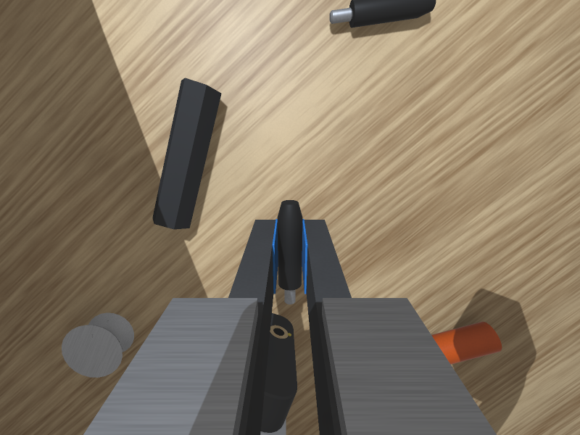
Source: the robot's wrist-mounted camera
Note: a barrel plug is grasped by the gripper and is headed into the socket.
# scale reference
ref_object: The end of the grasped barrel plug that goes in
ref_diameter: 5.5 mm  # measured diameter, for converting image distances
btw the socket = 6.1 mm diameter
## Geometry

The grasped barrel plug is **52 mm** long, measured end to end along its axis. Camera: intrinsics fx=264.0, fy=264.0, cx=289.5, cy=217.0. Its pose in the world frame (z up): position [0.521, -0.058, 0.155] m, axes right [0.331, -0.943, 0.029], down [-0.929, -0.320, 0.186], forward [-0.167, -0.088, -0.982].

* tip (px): (289, 302)
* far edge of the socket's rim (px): (280, 328)
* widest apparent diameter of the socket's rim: 12 px
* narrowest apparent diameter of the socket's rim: 7 px
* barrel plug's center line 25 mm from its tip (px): (289, 258)
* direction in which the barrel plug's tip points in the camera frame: [0.00, 0.94, 0.35]
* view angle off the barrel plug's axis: 51.8 deg
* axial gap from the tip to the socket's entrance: 18.4 mm
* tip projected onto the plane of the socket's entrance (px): (278, 333)
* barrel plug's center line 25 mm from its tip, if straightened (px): (307, 257)
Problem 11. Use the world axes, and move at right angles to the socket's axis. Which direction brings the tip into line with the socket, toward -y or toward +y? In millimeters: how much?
-y, 0.4 mm
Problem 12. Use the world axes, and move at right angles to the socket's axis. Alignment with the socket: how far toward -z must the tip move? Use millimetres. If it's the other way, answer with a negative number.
1.6
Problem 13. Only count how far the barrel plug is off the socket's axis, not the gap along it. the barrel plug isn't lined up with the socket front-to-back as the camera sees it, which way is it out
forward, toward the camera
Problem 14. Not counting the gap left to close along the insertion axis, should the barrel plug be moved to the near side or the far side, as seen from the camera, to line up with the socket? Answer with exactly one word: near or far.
far
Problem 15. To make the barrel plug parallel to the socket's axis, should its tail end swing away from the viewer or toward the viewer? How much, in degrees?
away, 14.0 deg
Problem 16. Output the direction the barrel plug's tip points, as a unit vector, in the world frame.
[-0.93, -0.33, -0.17]
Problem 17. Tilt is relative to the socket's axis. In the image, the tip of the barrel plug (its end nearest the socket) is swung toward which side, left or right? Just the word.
right
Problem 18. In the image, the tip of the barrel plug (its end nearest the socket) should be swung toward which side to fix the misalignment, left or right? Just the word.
left
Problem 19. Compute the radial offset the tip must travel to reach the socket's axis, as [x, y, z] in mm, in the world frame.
[0.0, -0.4, -1.6]
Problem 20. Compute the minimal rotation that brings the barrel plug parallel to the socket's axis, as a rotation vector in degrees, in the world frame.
[0, 10, -19]
